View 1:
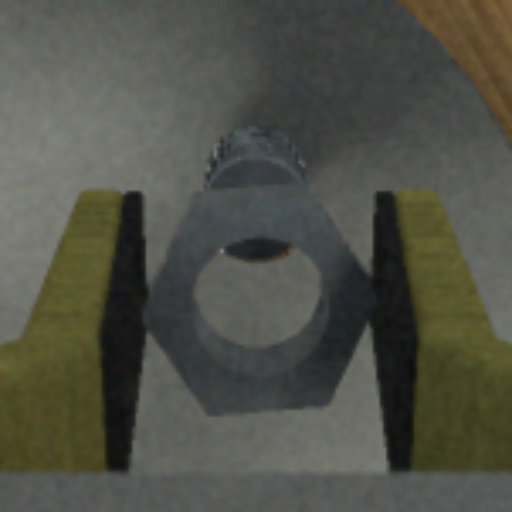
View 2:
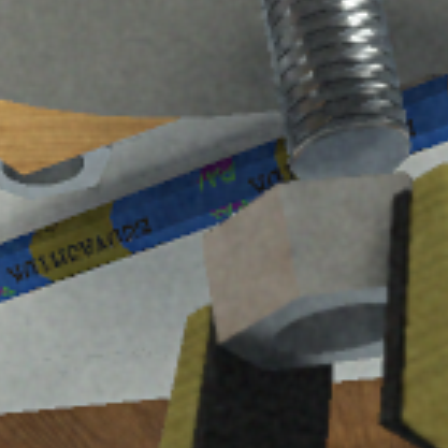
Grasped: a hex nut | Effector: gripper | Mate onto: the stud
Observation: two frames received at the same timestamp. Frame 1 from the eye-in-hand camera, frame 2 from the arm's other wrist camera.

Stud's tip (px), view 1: (255, 210)
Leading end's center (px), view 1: (257, 283)
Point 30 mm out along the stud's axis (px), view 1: (254, 286)
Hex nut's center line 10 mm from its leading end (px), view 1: (260, 306)
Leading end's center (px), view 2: (321, 223)
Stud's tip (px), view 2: (351, 160)
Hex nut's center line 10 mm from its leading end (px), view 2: (342, 327)
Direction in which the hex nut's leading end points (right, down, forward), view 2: [-0.18, -0.95, 0.27]
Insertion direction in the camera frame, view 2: [-0.16, -0.93, 0.32]
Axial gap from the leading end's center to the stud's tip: 8 mm
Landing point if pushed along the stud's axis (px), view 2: (307, 146)
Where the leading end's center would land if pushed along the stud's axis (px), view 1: (257, 263)
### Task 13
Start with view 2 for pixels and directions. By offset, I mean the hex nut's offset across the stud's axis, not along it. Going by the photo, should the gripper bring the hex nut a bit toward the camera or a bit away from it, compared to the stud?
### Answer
A bit away from the camera, 4 mm.
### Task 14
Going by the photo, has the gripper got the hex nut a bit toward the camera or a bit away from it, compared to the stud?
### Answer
A bit toward the camera, 4 mm.
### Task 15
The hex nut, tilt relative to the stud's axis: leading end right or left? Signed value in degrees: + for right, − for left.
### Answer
-1
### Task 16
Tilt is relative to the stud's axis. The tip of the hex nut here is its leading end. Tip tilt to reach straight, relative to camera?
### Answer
3° away from the camera.
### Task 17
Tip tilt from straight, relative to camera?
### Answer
3° toward the camera.
